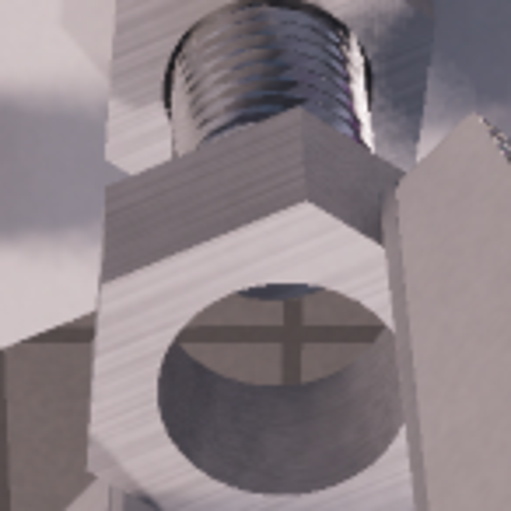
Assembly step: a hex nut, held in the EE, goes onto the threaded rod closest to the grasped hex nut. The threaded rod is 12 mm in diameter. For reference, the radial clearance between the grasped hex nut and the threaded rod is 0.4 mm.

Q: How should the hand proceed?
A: It's lined up and straight, so guide it straight on.
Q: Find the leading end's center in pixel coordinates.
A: (277, 285)
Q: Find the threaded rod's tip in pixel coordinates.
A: (274, 216)
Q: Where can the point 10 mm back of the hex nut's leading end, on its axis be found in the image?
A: (284, 389)
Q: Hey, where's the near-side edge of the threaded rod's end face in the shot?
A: (270, 126)
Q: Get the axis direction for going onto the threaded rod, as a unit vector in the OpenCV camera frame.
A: [-0.03, -0.47, 0.88]
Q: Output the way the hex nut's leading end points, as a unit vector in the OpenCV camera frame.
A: [-0.04, -0.46, 0.89]
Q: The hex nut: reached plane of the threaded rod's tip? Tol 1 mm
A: no
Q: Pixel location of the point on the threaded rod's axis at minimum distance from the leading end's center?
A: (278, 286)
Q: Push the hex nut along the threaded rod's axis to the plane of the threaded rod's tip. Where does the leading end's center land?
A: (274, 216)
